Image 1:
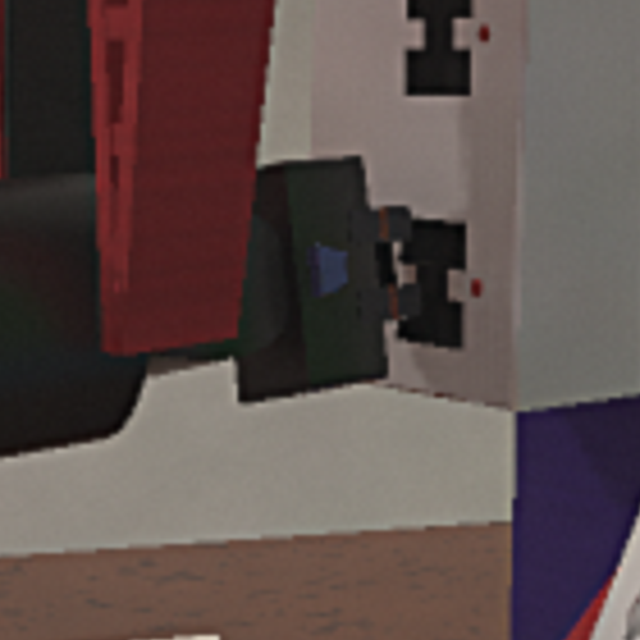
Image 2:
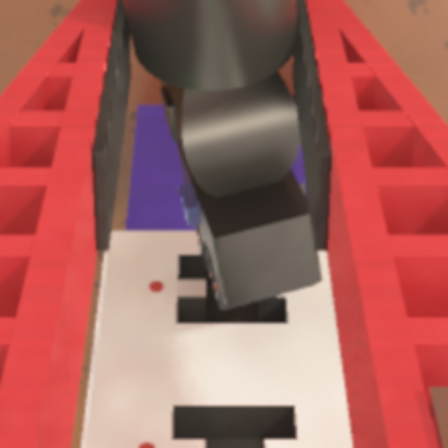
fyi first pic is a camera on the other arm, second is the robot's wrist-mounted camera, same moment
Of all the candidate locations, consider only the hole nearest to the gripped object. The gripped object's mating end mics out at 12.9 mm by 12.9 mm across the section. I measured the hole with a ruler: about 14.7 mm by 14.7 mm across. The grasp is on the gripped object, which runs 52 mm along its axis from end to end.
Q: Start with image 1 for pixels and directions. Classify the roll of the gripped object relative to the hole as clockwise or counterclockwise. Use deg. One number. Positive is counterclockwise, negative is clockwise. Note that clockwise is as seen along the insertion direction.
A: +12
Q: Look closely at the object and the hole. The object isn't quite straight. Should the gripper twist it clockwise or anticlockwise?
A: clockwise
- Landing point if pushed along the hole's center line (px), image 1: (416, 265)
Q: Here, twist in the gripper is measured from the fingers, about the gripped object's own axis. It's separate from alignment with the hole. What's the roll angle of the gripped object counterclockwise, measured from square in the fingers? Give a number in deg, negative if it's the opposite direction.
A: +12
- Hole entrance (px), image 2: (231, 287)
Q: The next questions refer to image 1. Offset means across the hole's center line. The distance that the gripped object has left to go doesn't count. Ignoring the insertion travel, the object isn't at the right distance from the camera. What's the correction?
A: Bring it closer to the camera.
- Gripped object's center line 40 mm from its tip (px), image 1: (48, 310)
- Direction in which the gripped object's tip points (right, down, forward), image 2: [0.16, 0.88, 0.44]
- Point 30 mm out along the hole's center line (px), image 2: (233, 96)
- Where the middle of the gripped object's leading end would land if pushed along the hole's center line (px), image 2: (256, 296)
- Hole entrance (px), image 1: (431, 282)
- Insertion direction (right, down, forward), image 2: [0.00, 0.89, 0.46]
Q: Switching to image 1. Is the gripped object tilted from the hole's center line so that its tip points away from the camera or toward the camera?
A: Away
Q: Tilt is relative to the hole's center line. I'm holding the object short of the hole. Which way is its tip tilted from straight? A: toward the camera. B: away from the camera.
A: B
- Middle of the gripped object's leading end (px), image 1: (381, 268)
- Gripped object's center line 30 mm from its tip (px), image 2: (222, 74)
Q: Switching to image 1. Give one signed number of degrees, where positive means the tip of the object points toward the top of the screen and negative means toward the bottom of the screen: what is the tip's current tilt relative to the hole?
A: 2
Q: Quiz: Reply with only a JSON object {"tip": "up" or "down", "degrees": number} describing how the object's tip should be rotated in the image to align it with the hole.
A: {"tip": "down", "degrees": 2}
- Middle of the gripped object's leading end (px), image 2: (257, 270)
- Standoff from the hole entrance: 4 mm
